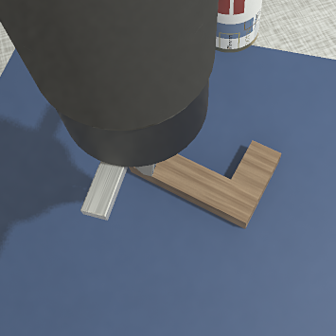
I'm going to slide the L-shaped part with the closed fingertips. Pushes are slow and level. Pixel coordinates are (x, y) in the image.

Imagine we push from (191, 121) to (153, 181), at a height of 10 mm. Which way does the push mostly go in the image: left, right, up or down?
down

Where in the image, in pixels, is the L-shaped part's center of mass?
(210, 179)

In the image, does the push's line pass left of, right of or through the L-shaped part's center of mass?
Left of it

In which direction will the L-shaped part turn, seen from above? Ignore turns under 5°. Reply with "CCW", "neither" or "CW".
CCW
